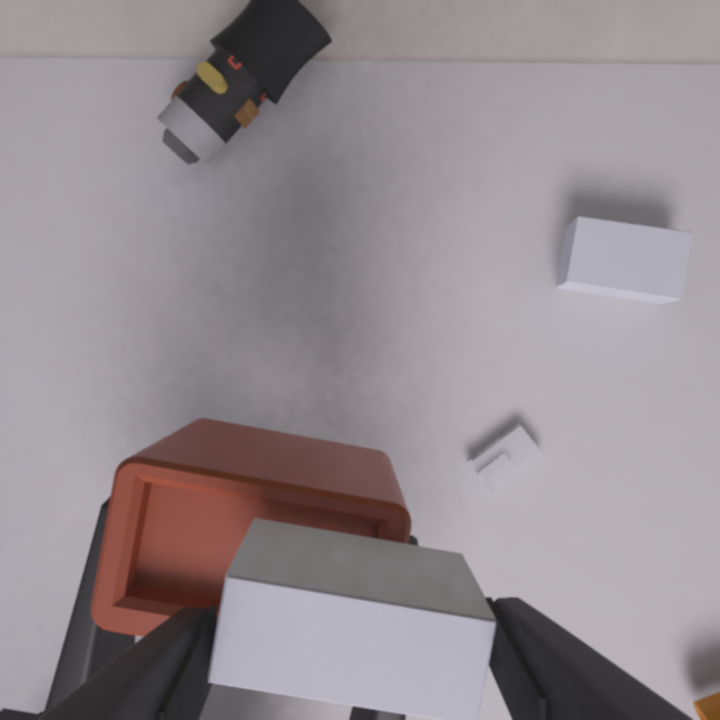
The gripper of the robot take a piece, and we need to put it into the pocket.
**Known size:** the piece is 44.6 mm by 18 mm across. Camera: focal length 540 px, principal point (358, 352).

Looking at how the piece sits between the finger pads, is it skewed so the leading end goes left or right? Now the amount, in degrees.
0 deg
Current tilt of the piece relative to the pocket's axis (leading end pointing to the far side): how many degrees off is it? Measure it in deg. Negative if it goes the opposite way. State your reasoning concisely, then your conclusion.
Leading end at (351, 576)
20 mm back along its center line: (352, 626)
If it were straight, that would be at (352, 626)
The difference has a component of 0.0 px to the far side
At about 5.63 px/mm, that's 0.0 / 5.63 = 0.0 mm
Its rear end leans asin(0.0 / 20) = 0° that way
So: 0
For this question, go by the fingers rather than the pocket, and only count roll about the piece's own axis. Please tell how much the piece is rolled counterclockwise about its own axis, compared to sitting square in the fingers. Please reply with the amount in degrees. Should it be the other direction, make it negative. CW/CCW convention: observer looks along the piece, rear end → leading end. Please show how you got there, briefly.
Across its leading end, its midline runs from (249, 559) to (451, 593)
Square in the fingers, that would run from (247, 579) to (453, 573)
So it's rolled about 11° clockwise
So: -11
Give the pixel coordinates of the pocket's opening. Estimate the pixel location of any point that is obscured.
(250, 563)
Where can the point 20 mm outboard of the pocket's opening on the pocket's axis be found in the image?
(231, 609)
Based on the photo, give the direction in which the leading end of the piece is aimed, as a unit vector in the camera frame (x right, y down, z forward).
[-0.02, -0.03, 1.00]
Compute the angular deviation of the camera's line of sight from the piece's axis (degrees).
24
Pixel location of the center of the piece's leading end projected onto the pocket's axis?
(248, 569)
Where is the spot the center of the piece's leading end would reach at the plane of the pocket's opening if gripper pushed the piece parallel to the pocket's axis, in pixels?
(351, 569)
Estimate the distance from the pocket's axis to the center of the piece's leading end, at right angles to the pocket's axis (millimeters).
21.9
